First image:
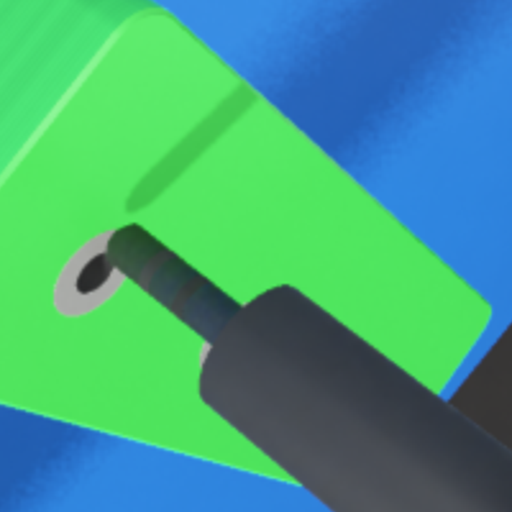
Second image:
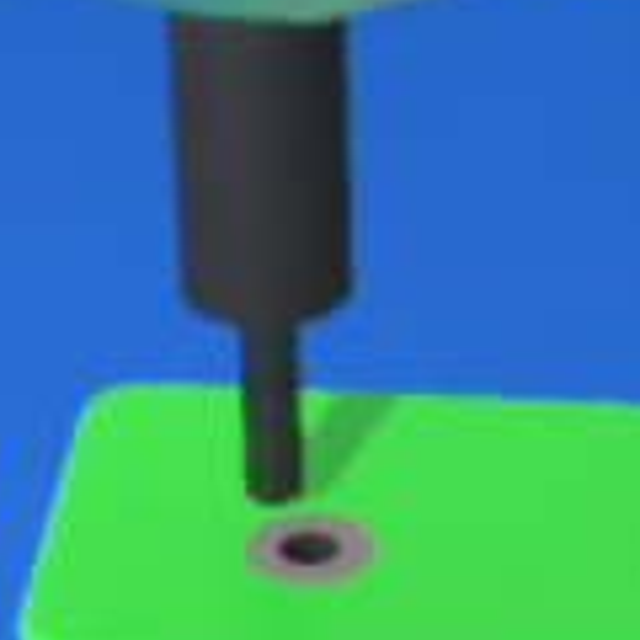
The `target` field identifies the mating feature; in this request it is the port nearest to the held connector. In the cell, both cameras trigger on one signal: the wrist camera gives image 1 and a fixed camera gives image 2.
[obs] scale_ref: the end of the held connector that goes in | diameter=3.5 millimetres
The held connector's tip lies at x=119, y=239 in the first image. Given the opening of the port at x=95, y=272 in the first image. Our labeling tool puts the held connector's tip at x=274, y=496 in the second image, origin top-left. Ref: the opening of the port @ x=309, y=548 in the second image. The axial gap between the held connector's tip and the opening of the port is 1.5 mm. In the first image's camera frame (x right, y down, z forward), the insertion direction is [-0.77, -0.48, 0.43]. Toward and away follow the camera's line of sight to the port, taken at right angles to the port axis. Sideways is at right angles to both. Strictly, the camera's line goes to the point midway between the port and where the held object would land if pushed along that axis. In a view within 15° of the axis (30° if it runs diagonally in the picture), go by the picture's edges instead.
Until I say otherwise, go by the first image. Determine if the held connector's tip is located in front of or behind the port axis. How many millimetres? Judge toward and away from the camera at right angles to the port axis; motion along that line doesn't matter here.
in front, 2.7 mm

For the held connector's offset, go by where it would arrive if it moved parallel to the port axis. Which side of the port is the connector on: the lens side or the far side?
the lens side

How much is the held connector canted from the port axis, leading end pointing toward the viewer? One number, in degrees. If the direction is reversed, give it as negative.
-1
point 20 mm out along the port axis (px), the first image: x=283, y=428
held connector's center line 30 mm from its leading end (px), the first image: x=426, y=485
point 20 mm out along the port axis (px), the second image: x=302, y=245
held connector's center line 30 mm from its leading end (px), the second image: x=256, y=29
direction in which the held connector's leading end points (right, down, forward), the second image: [-0.01, 0.83, 0.56]
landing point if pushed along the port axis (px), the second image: x=275, y=517
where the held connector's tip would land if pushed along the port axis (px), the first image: x=106, y=229
